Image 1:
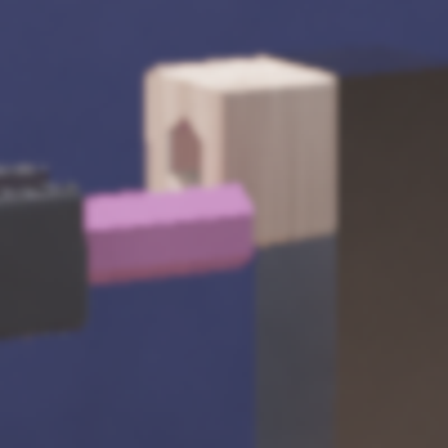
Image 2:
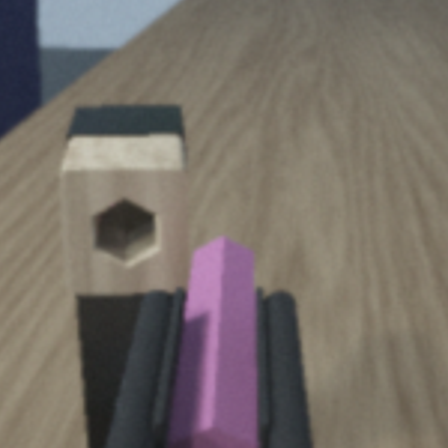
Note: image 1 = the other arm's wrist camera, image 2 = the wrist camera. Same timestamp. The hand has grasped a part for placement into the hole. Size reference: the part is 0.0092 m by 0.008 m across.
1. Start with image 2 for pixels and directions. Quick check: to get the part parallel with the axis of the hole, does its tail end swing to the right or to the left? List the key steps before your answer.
Tip at [223, 266]
30 mm back along its center line: [217, 388]
If it were straight, that would be at [250, 386]
The difference has a component of 33.0 px to the left
At about 9.74 px/mm, that's 33.0 / 9.74 = 3.4 mm
Its tail end leans asin(3.4 / 30) = 7° that way, so its tip points to the right
=> Right
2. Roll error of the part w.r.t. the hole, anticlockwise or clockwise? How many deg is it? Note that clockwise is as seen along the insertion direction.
0°
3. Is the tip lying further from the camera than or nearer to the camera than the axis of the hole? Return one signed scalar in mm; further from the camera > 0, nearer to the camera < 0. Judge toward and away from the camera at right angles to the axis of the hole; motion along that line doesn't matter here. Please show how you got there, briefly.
Image 2: tip at [223, 266], hole at [125, 233]
Image 1: tip at [238, 225], hole at [184, 158]
Let g be the gap along the axis, d the offset away from image 2's camera, and s the offset to the right in image 2
s ≈ 12.8 mm
In image 2 it looks 3.9 mm out along the axis: 0.39 g + 0.91 d - 0.13 s = 3.9
In image 1 it looks -5.1 mm out along the axis: 0.88 g + 0.08 d - 0.48 s = -5.1
Solving: g = 0.7 mm, d = 5.8 mm
=> 5.8
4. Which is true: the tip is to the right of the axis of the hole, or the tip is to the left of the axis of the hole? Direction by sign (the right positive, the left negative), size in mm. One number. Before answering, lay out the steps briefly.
Tip at [223, 266], hole at [125, 233]
Gap along the axis ≈ 0.6 mm
Pushed straight in, it lands at [223, 264]
Its miss has a component of 94.9 px to the right
Scale that way ≈ 7.43 px/mm
Offset = 94.9 / 7.43 = 12.8 mm
=> 12.8
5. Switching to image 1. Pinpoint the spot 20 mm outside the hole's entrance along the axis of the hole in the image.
[25, 176]
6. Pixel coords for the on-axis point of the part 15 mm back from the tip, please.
[110, 239]
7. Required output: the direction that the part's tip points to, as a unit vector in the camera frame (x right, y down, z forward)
[0.91, -0.10, 0.40]
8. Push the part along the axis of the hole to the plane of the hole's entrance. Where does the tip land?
[243, 224]
